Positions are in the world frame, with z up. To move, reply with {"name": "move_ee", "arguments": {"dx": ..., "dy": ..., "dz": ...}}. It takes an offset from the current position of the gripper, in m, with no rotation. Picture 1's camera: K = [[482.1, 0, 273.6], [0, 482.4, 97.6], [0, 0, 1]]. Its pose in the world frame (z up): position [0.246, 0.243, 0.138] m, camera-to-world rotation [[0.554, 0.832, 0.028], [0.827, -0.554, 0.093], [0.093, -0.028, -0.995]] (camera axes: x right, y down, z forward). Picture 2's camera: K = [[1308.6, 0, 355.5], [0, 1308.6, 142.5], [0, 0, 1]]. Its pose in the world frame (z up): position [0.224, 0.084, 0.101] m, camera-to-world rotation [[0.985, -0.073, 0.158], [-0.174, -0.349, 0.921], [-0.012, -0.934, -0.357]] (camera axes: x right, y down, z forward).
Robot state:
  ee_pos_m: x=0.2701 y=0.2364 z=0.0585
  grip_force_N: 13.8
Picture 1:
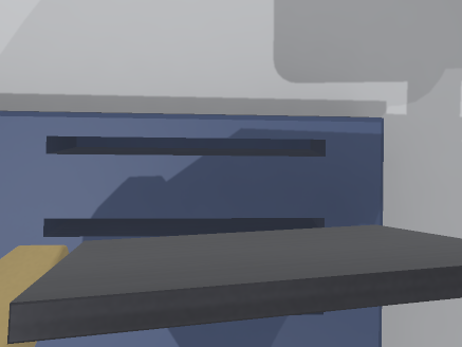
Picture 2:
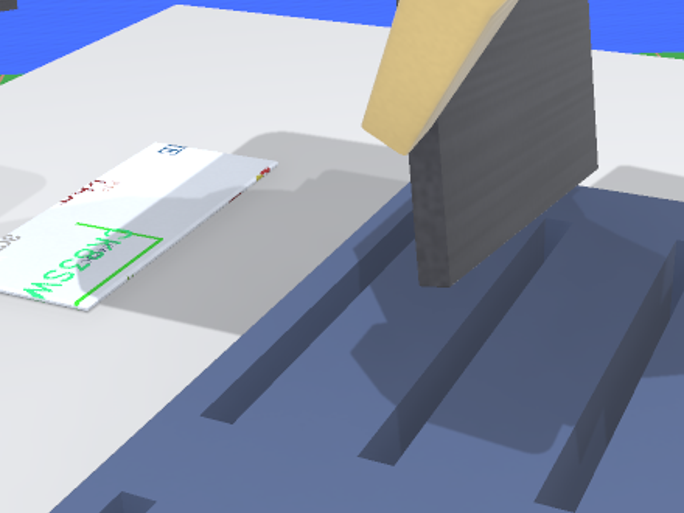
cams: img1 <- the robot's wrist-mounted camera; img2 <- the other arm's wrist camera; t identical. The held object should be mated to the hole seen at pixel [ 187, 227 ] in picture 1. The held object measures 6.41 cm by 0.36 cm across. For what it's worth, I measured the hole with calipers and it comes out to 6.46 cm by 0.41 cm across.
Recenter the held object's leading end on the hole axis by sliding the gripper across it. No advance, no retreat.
{"name": "move_ee", "arguments": {"dx": -0.0077, "dy": -0.0096, "dz": 0.0000}}
